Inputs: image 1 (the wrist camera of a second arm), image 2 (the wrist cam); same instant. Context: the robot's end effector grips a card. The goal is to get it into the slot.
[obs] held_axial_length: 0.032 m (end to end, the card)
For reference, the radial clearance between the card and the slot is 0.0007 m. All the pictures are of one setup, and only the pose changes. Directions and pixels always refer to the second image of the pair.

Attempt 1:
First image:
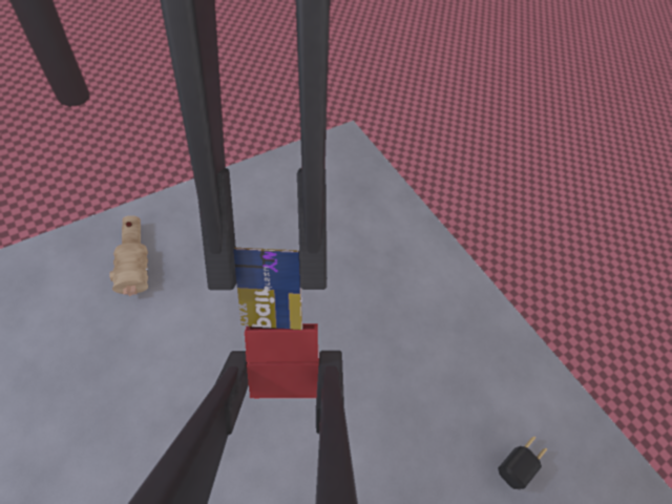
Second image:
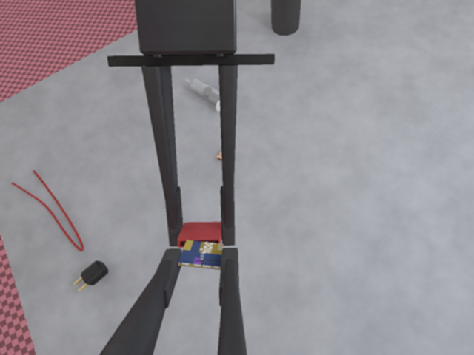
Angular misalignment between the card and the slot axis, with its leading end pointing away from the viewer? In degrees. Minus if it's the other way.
+2

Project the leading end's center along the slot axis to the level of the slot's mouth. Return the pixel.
(204, 243)

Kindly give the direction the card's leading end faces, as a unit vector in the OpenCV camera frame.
[-0.01, -0.19, 0.98]

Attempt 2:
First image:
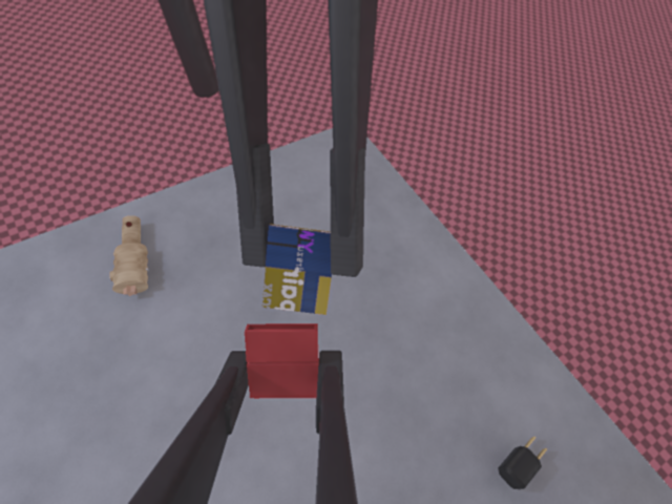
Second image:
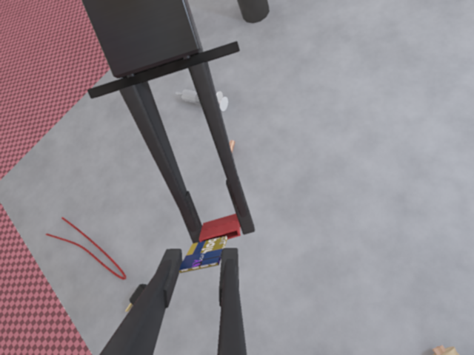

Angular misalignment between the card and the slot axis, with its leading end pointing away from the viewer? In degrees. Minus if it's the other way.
-4

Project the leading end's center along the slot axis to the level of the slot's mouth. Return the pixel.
(210, 235)

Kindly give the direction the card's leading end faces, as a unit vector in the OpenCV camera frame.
[0.12, -0.27, 0.95]

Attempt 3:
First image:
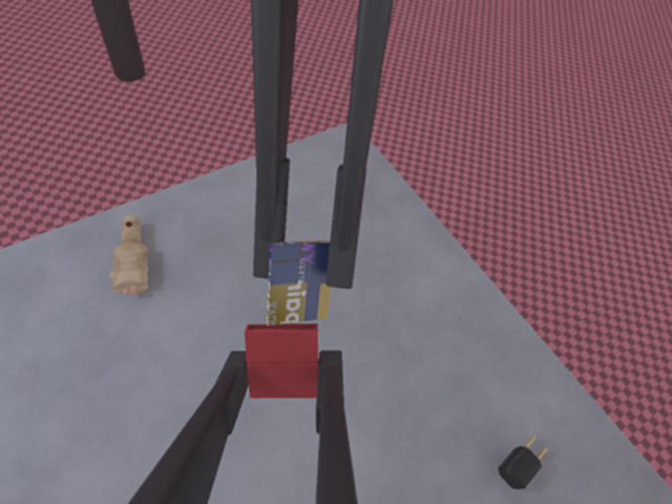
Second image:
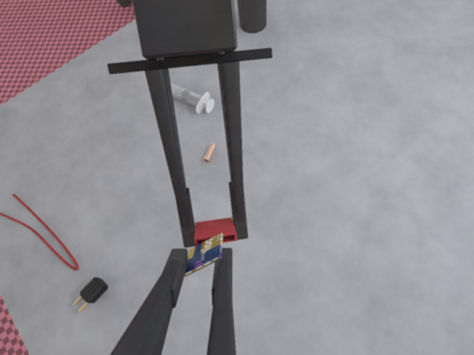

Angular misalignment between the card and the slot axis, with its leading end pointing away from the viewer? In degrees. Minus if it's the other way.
0

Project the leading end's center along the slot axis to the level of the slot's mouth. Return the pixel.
(206, 240)

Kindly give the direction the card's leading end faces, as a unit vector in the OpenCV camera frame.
[-0.01, -0.23, 0.97]

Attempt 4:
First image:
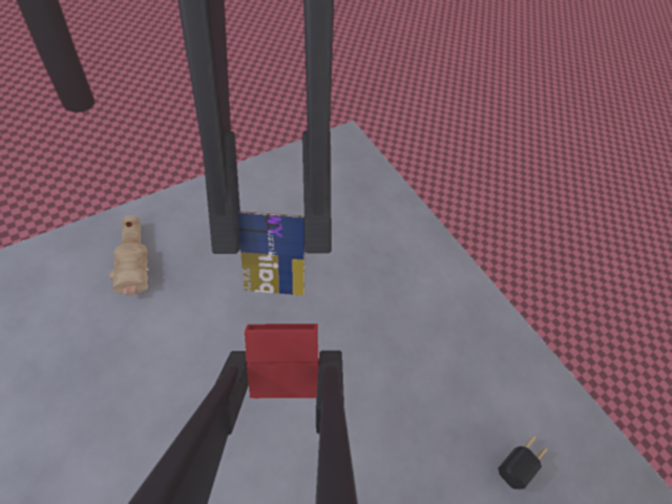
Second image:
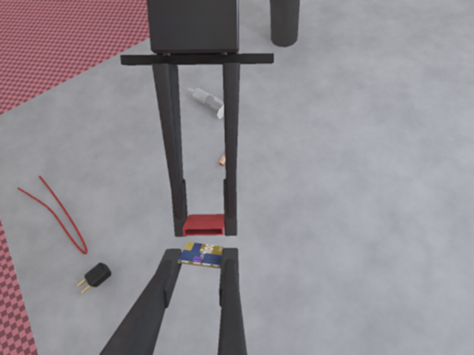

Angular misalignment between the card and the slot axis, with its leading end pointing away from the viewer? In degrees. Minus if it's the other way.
+4

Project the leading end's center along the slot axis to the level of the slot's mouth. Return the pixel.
(207, 238)

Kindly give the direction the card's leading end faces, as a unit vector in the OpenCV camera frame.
[0.02, -0.11, 0.99]

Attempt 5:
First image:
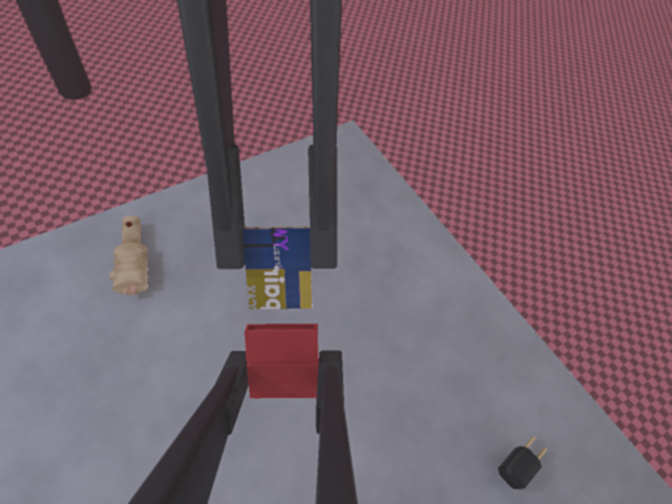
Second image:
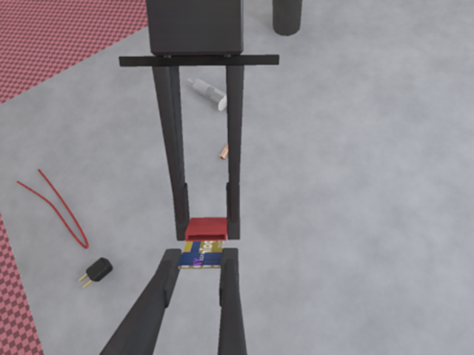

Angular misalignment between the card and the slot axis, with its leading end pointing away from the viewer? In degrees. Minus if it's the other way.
0

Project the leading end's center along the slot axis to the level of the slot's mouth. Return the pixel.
(205, 237)

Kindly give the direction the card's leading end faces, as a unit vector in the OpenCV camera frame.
[-0.01, -0.23, 0.97]
